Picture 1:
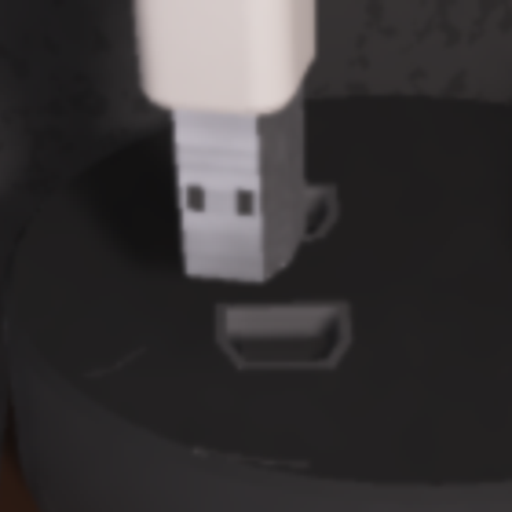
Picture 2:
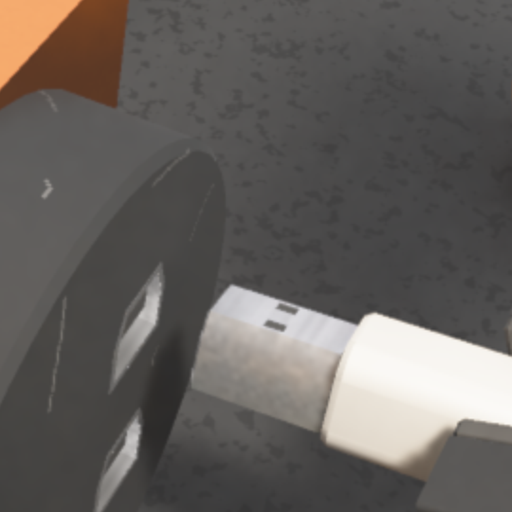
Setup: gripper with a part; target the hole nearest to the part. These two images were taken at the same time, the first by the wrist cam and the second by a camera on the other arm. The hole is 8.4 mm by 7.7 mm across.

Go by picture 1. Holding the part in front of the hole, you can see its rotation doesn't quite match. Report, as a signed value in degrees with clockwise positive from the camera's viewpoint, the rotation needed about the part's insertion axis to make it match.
-16 degrees
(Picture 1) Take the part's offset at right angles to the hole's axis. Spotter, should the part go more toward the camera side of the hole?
Yes
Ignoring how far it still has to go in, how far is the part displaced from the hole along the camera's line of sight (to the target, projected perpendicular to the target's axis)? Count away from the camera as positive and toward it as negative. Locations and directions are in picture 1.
+0.9 mm
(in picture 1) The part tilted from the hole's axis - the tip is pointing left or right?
Right
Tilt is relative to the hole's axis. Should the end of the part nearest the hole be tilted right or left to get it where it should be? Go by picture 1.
left
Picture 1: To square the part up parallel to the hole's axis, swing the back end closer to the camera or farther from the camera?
Farther
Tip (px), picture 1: (239, 253)
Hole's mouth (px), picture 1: (284, 334)
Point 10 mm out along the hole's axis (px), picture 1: (285, 196)
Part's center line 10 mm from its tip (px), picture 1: (230, 108)
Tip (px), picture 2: (210, 332)
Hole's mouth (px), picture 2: (138, 323)
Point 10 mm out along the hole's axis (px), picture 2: (244, 367)
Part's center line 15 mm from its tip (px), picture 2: (378, 388)
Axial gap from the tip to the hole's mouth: 5.6 mm
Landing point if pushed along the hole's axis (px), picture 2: (153, 308)
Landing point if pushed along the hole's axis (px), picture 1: (240, 328)
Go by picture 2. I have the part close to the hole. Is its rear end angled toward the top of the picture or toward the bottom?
Top
